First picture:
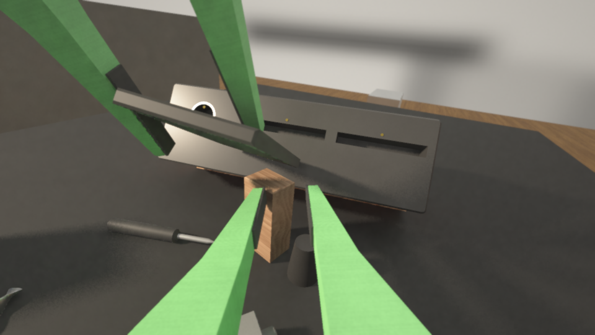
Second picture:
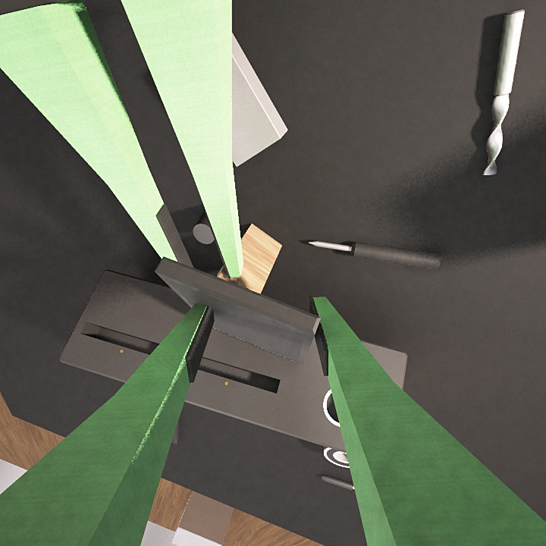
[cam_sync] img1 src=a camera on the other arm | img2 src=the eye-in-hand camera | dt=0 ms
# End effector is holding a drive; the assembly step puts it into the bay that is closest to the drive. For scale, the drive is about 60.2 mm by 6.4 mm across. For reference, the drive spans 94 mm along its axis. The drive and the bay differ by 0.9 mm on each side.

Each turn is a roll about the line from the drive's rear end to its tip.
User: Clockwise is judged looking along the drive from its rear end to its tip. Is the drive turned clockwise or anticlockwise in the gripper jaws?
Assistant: clockwise
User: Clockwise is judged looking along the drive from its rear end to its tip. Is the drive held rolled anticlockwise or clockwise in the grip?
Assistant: clockwise
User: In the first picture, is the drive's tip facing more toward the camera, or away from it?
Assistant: away
